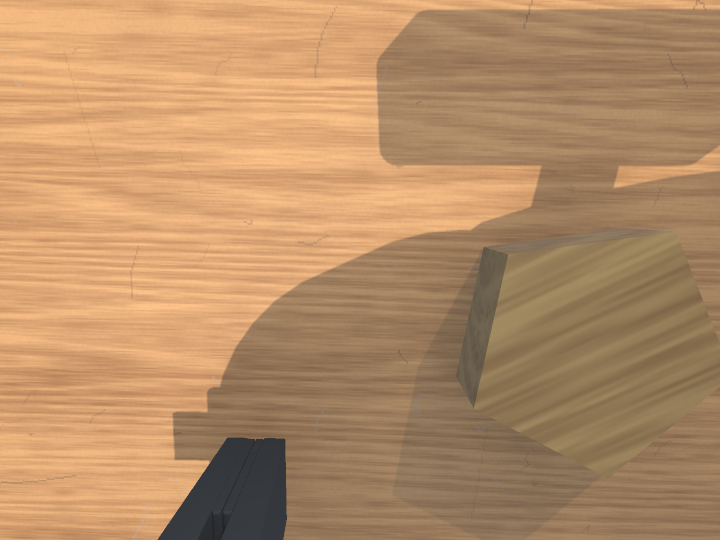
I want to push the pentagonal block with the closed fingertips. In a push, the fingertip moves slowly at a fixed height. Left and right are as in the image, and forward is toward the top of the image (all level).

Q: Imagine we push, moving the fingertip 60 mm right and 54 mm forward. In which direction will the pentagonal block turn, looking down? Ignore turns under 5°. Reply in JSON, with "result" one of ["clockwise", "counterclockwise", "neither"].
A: {"result": "clockwise"}
